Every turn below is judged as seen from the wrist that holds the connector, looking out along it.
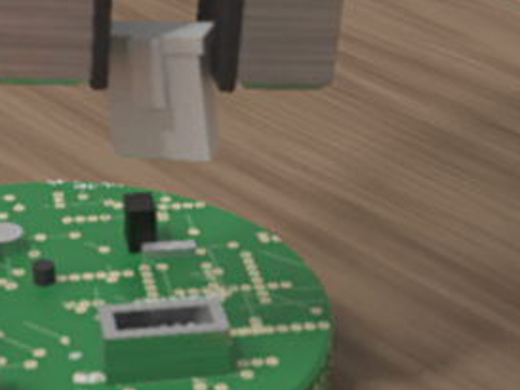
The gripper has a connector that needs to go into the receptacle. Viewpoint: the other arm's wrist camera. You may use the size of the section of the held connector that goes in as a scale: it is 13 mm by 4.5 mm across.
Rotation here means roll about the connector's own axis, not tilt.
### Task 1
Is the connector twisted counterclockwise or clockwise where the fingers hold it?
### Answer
clockwise

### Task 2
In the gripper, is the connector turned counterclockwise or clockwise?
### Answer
clockwise

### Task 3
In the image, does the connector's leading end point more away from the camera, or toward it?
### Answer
away
